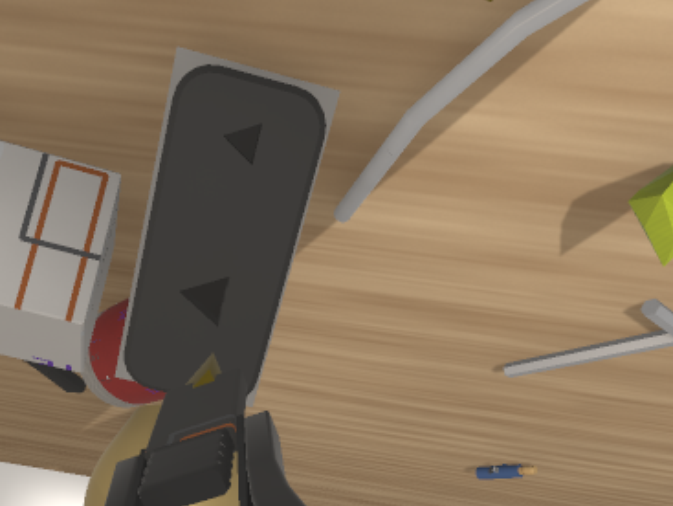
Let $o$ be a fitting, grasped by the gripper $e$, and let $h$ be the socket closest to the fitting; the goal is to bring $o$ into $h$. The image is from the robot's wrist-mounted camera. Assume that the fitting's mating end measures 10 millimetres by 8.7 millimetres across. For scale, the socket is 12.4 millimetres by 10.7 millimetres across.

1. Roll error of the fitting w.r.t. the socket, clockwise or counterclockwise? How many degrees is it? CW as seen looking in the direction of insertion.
Counterclockwise, 35°
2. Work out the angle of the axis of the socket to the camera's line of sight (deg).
15°
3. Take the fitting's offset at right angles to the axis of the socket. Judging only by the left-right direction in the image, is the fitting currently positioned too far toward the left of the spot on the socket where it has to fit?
No
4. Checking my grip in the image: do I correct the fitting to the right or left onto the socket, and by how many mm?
Left, 1 mm
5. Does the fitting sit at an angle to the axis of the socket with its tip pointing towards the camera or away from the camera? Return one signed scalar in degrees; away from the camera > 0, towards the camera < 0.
-1
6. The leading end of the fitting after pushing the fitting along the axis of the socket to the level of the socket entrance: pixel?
x=211, y=335
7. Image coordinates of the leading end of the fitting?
x=209, y=378
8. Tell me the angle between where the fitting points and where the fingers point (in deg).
4°
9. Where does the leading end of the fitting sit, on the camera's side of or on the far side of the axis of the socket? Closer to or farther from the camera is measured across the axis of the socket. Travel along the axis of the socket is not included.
Far side
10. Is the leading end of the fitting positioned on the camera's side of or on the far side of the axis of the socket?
Far side
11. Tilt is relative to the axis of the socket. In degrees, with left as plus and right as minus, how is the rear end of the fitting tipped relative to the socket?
+4°
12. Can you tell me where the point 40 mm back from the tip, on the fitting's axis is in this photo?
x=186, y=477
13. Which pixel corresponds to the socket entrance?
x=208, y=298
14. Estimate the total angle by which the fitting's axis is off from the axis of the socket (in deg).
4°
